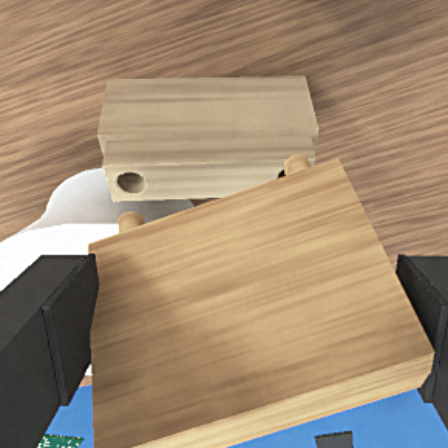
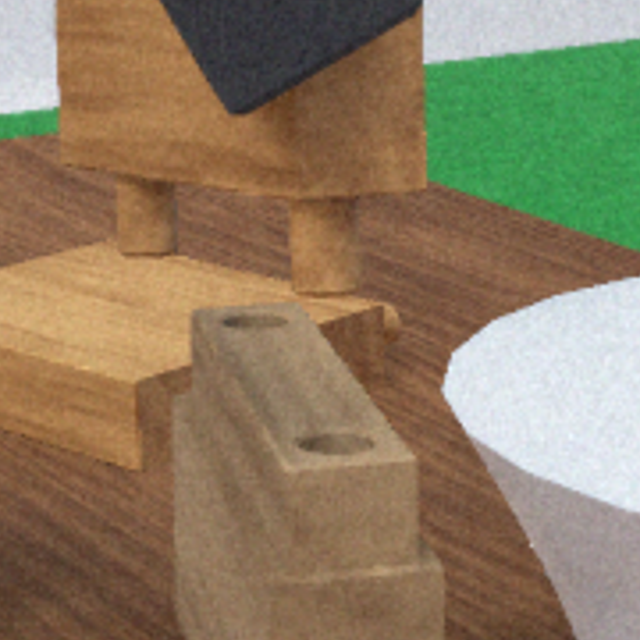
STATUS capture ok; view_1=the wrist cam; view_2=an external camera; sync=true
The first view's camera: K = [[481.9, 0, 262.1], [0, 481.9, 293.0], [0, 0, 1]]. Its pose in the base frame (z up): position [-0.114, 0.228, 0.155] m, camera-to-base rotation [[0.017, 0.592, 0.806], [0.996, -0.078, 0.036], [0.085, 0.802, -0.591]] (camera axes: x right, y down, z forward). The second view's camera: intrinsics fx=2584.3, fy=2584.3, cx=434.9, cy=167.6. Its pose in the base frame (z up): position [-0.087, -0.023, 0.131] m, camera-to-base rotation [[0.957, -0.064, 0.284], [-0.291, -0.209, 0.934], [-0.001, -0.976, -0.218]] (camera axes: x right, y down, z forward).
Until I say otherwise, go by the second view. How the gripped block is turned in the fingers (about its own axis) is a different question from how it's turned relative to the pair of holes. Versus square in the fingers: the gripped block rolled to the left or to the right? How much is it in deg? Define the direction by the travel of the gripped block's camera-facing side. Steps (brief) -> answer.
Across its leading end, its midline runs from (202, 275) to (259, 270)
Square in the fingers, that would run from (200, 275) to (261, 271)
So it's rolled about 15° to the right
Answer: 15 degrees right

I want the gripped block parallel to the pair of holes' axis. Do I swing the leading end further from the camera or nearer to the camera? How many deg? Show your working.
If it were straight, the gripped block would be seen about 75° from end-on
It's seen about 83° from end-on
Its tail end leans 83 - 75 = 8° further from the camera, so its leading end points nearer to the camera
Answer: 8 degrees further

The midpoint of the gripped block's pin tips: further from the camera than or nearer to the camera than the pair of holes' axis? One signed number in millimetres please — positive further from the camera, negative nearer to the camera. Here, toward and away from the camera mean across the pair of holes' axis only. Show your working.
The second view: leading end at (231, 273), pair of holes at (293, 375)
The first view: leading end at (212, 191), pair of holes at (212, 181)
Let g be the gap along the axis, d the offset away from the second view's camera, and s the offset to the right in the second view
s ≈ -6.1 mm
In the second view it looks 10.3 mm out along the axis: 0.96 g + 0.29 d = 10.3
In the first view it looks 0.0 mm across the axis (right is positive): 0.99 d - 0.15 s = 0.0
Solving: g = 11.0 mm, d = -0.9 mm
Answer: -0.9

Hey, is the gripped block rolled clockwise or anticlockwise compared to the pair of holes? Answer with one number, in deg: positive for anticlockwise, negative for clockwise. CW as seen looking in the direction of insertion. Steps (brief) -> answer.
Across its leading end, its midline runs from (202, 275) to (259, 270)
Matched to the pair of holes, that would run from (200, 275) to (261, 271)
So it's rolled about 15° anticlockwise
Answer: 15
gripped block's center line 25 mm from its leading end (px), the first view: (232, 270)
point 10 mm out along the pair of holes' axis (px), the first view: (213, 207)
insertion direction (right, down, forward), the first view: [-0.08, -0.80, 0.59]
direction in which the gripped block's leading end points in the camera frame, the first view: [-0.23, -0.79, 0.57]
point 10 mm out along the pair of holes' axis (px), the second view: (291, 279)
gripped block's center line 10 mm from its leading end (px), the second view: (227, 173)
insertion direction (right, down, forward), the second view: [0.00, 0.98, 0.22]
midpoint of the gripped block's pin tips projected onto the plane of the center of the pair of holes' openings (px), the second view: (233, 379)
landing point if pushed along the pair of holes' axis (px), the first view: (211, 162)
